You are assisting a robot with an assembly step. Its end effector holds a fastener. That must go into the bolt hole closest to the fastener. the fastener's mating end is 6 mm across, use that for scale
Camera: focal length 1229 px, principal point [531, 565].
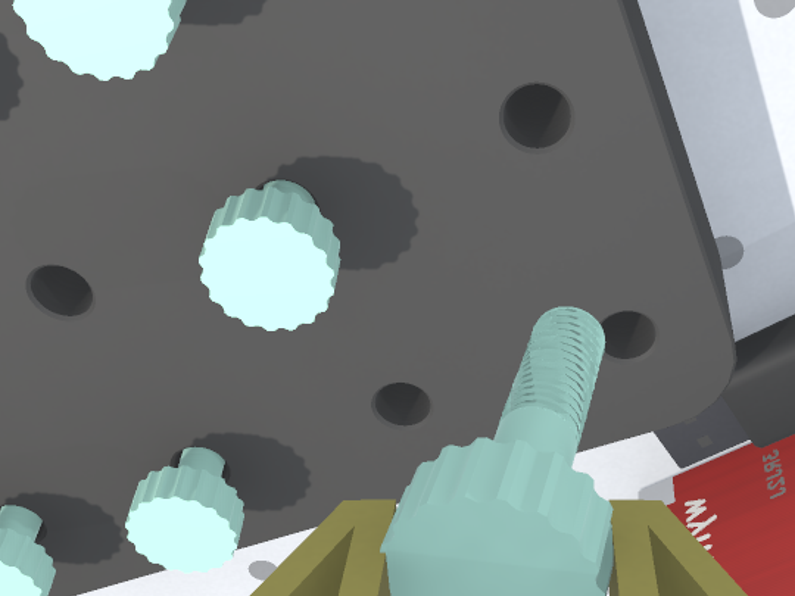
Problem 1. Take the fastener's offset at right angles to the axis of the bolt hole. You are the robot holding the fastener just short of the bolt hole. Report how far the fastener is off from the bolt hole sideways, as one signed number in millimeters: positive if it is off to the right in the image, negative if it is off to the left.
+3 mm
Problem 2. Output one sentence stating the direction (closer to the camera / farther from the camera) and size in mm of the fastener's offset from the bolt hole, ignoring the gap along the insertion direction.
The fastener is 5 mm closer to the camera.
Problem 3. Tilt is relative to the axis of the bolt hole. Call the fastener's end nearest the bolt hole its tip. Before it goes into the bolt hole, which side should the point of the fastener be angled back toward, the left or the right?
It should be angled back toward the left.
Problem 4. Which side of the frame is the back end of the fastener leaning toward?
Left
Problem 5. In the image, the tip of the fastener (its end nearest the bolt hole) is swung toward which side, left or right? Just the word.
right
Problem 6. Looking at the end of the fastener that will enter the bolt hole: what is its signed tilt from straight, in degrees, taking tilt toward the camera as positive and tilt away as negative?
-4.9°
